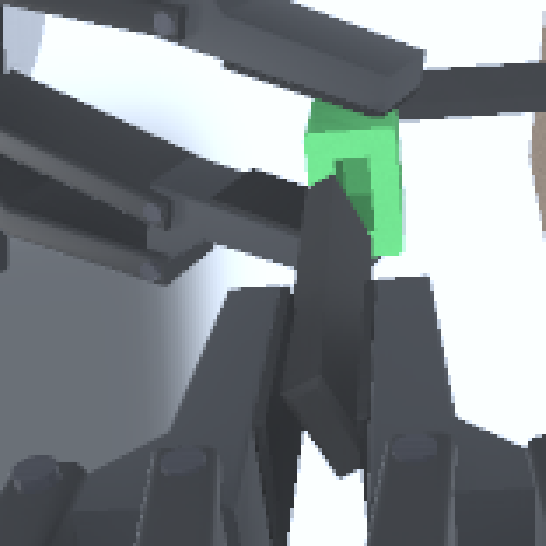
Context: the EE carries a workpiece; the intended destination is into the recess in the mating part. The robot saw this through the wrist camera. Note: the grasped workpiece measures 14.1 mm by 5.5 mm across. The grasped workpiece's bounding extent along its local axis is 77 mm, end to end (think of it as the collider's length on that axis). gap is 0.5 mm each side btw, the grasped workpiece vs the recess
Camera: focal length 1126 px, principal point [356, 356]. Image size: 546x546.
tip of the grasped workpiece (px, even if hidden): [339, 211]
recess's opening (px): [355, 195]
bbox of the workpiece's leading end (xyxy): [314, 178, 365, 242]
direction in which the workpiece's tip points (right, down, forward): [0.00, -0.46, 0.89]
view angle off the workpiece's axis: 20 degrees
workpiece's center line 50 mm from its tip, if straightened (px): [323, 340]
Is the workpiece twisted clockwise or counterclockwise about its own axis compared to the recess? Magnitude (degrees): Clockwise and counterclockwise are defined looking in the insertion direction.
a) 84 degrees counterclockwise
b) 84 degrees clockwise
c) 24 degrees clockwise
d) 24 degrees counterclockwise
d
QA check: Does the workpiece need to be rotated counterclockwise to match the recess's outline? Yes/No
No
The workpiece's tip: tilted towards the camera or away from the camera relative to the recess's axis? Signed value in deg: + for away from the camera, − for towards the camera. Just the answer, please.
2
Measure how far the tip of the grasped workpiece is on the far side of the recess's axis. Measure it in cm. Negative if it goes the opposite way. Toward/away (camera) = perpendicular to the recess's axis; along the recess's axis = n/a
-0.10
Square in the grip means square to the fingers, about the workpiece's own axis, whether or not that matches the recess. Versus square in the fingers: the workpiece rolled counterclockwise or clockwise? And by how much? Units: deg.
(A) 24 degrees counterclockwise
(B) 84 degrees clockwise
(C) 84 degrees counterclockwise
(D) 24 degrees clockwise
A
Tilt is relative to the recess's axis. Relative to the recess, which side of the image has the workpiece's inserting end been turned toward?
Left
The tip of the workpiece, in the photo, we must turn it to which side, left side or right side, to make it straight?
right
